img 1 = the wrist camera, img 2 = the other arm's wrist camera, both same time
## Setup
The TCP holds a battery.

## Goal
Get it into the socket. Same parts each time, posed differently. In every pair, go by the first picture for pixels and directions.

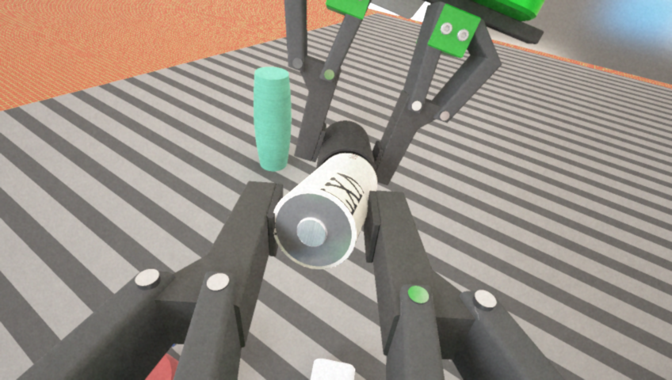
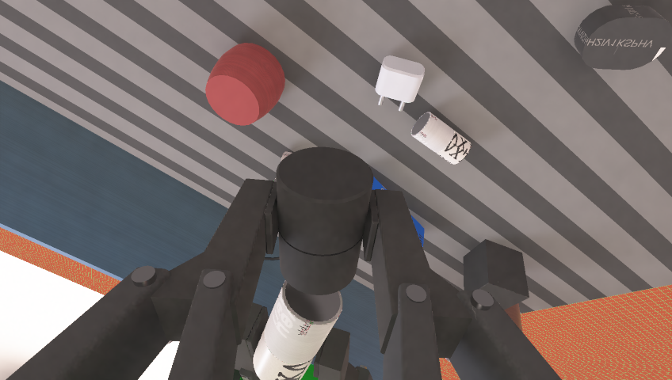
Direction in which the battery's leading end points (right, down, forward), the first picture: [0.24, -0.31, 0.92]
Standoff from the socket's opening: 0.0152 m

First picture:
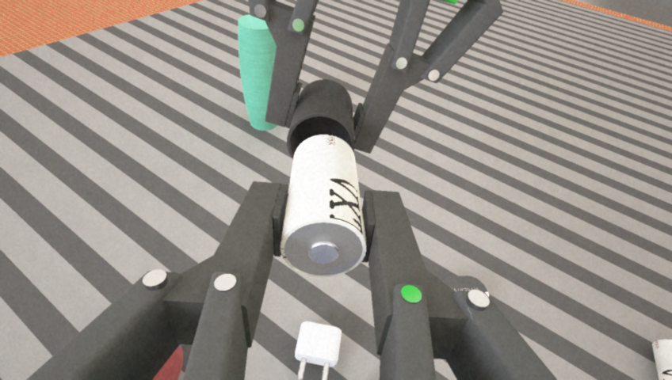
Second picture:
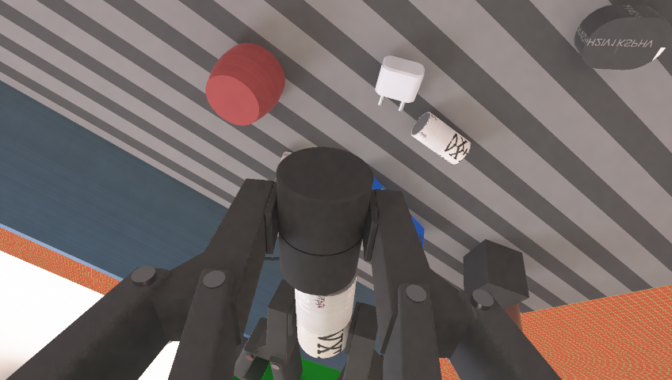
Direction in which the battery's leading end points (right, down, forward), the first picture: [-0.02, -0.61, 0.79]
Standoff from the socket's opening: 0.0073 m
